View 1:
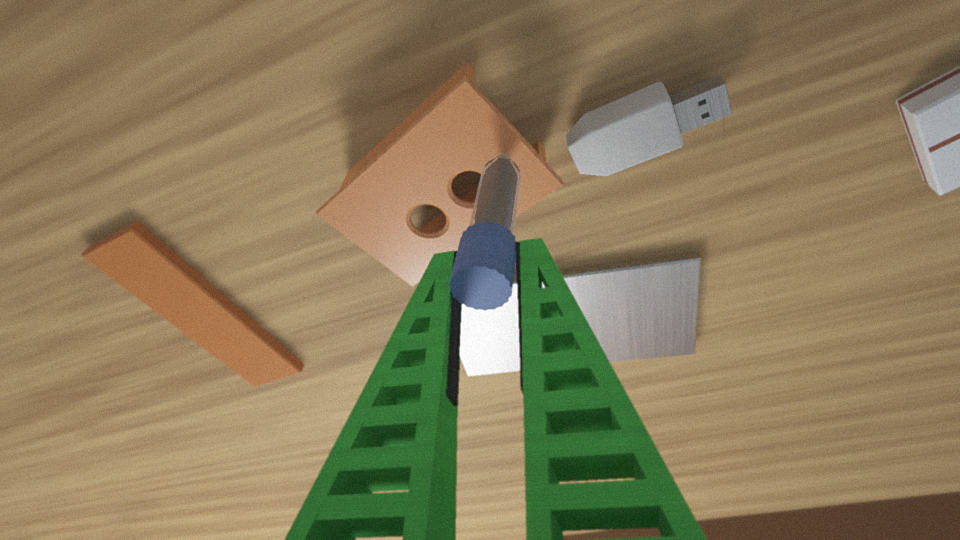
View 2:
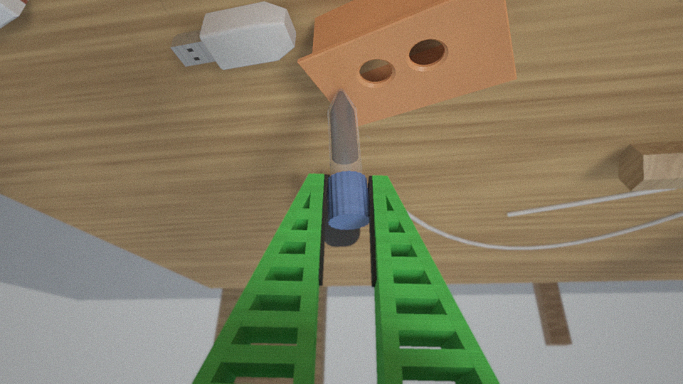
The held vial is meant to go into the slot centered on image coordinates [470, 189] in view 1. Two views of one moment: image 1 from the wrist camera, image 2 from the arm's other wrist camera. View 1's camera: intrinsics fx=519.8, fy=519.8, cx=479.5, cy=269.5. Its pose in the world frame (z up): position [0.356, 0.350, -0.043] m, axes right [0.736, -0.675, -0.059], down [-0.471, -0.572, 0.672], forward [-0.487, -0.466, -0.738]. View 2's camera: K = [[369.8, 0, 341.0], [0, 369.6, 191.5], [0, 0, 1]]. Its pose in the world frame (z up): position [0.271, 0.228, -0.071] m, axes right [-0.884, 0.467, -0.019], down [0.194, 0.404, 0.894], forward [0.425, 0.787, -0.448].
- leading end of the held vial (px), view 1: (504, 156)
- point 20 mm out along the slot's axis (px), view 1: (463, 240)
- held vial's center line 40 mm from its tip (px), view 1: (483, 274)
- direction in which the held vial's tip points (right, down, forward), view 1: [0.13, -0.68, 0.72]
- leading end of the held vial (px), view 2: (340, 91)
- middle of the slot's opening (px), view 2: (375, 74)
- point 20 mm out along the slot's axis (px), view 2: (377, 130)
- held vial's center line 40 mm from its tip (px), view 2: (348, 209)
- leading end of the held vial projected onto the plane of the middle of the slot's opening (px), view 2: (340, 90)
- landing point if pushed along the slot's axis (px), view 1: (504, 156)
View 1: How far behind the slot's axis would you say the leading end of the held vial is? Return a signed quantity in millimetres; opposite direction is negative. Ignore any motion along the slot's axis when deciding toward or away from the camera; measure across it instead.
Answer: -10.1
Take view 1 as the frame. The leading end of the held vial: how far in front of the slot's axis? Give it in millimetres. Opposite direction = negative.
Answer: 10.1
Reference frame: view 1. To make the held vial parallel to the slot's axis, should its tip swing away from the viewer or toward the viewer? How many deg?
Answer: away, 1 degree
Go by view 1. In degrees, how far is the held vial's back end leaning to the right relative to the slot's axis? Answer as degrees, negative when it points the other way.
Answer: -4
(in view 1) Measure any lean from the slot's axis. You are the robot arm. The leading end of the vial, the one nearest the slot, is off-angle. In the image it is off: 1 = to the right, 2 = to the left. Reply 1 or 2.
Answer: 1
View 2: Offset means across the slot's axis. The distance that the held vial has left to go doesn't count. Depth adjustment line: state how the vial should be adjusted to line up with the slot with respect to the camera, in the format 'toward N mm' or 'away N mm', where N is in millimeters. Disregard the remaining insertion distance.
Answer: toward 6.7 mm
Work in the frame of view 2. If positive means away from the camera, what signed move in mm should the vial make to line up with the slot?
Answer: -6.7 mm
